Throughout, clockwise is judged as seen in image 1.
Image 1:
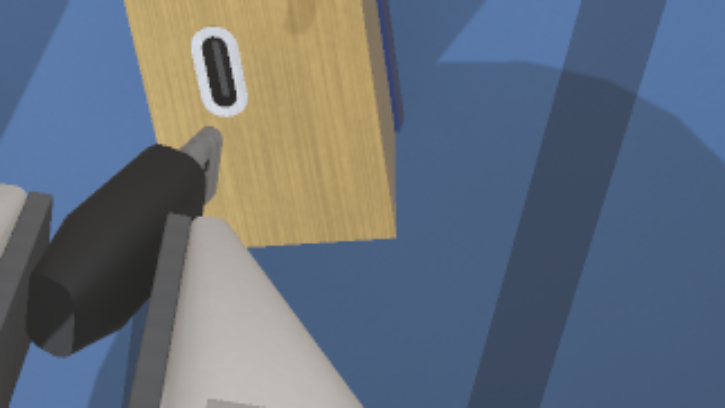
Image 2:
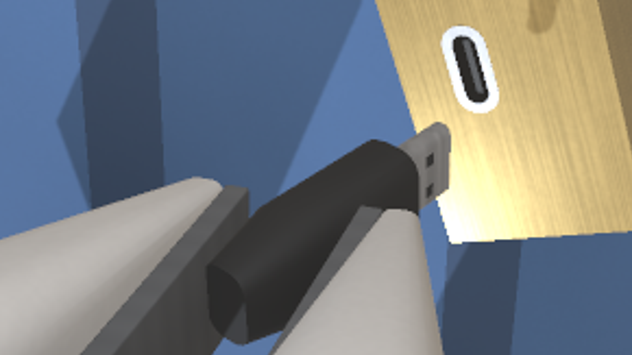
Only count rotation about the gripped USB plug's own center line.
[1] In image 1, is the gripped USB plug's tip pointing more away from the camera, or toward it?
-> Away
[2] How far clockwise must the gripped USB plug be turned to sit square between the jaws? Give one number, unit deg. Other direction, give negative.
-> +1.8
